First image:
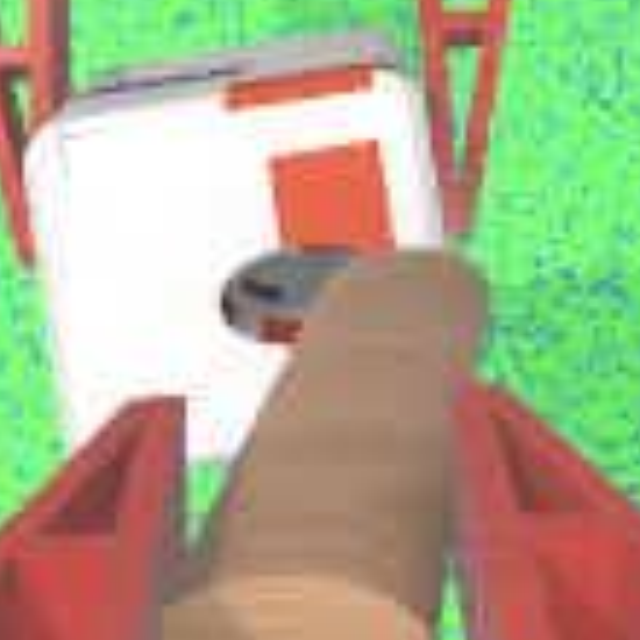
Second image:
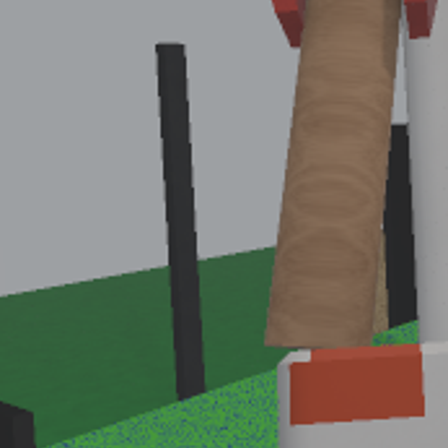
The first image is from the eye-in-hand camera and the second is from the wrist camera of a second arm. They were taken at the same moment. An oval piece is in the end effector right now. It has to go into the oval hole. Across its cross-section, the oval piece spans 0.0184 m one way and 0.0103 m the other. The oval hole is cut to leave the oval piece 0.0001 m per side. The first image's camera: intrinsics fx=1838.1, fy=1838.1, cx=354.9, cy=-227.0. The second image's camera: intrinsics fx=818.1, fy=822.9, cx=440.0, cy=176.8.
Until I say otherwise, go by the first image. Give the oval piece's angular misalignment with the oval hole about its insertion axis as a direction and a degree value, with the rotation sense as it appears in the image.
clockwise 3 deg

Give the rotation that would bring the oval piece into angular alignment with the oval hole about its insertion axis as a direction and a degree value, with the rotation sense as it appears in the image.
anticlockwise 3 deg

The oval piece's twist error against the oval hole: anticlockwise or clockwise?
The twist error is clockwise.

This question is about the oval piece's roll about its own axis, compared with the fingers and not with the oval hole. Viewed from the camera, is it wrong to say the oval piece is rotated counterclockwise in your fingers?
No

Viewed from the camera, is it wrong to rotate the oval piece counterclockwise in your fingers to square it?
Yes

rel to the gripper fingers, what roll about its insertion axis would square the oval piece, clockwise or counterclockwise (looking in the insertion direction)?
clockwise

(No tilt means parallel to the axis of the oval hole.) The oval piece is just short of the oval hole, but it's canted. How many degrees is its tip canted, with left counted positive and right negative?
-8°

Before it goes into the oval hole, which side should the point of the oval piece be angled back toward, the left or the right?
It should be angled back toward the left.

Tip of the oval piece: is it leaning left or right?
Right.

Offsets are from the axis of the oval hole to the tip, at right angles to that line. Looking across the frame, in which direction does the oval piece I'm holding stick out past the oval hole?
To the right.

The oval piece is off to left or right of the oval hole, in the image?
Right

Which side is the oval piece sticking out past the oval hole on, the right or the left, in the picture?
right
